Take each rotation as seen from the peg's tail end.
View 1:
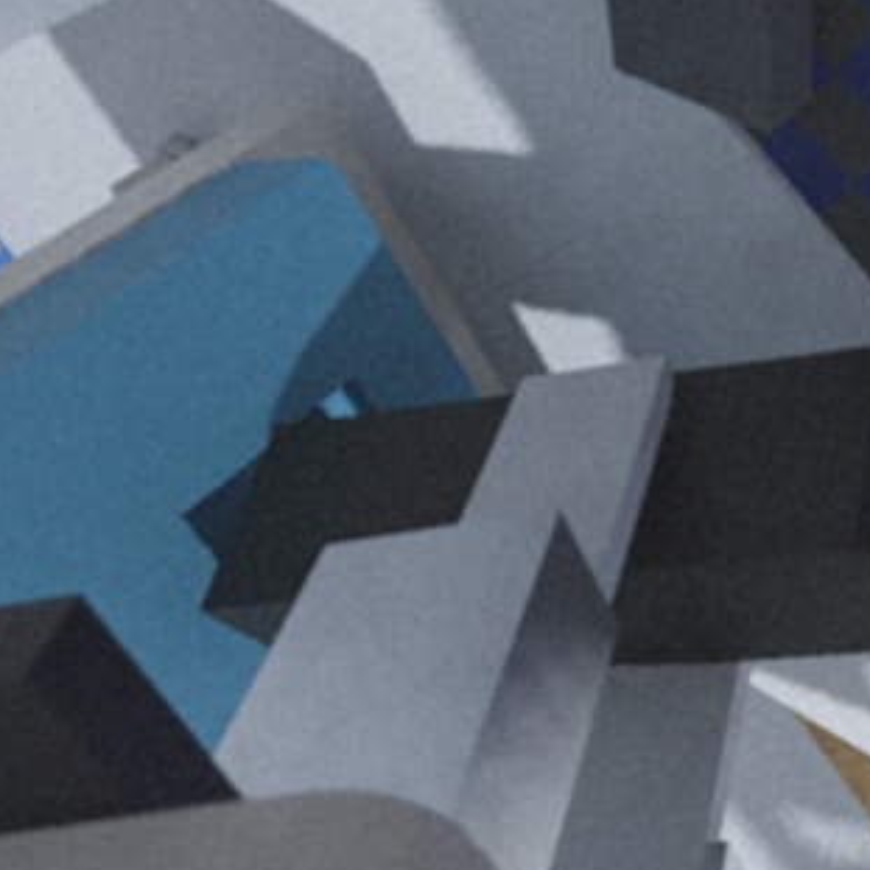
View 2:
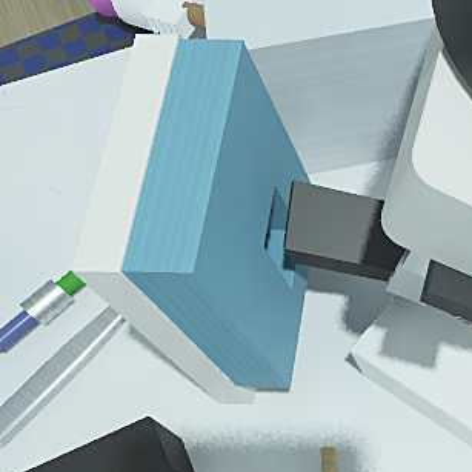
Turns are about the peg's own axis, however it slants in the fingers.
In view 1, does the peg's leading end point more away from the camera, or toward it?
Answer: Away
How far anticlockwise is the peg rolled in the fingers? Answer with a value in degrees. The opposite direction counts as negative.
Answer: +20
